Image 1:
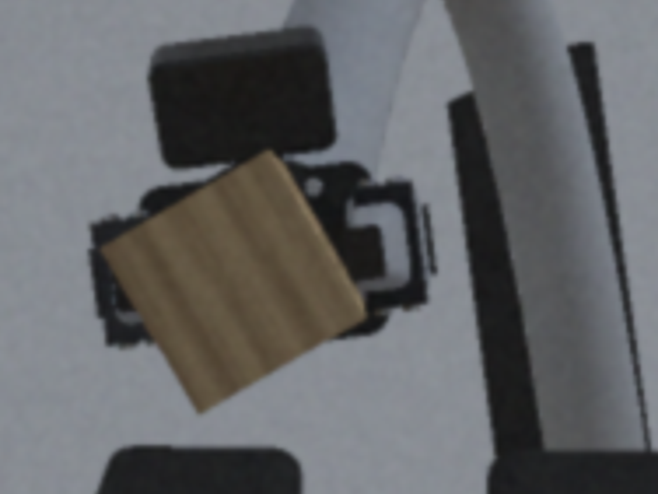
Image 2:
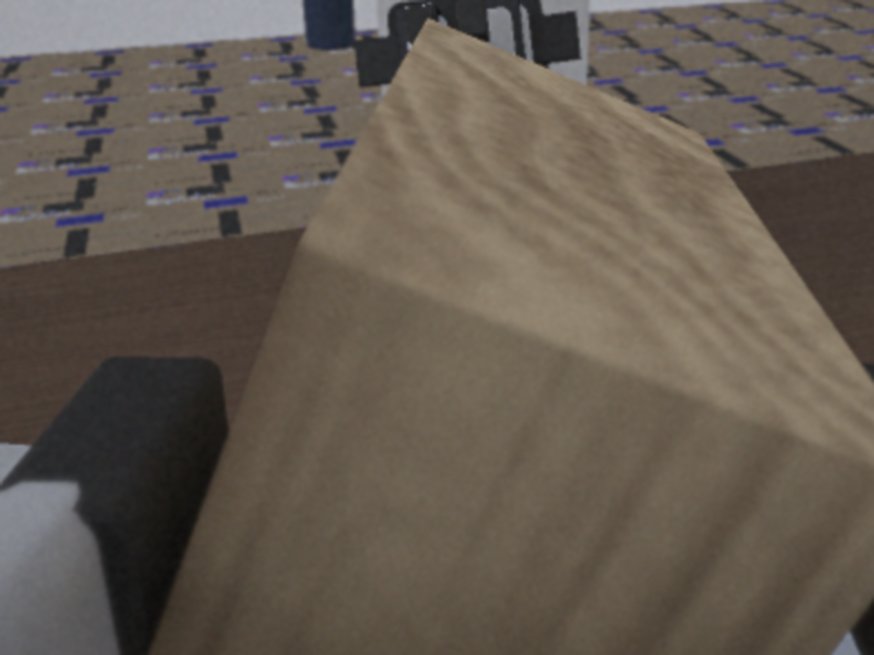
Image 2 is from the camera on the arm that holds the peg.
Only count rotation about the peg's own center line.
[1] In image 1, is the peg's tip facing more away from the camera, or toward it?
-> Toward
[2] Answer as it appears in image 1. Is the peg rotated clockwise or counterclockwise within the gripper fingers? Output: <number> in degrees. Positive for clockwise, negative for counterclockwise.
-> -23
